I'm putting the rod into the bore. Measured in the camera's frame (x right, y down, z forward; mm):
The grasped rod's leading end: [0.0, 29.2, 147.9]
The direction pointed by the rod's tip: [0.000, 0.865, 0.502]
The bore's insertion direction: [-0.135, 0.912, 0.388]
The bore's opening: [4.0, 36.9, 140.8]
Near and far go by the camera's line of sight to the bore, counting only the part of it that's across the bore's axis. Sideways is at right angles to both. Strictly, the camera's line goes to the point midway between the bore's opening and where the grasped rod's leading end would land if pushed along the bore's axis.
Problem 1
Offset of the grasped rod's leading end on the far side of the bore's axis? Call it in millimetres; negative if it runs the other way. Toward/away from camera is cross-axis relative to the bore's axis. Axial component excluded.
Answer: 9.0
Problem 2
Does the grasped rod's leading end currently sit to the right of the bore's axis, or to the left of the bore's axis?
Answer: Left
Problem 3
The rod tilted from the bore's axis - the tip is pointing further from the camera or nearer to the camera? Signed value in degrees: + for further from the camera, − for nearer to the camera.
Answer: 8
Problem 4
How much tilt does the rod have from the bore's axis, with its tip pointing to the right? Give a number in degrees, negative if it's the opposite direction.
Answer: 7
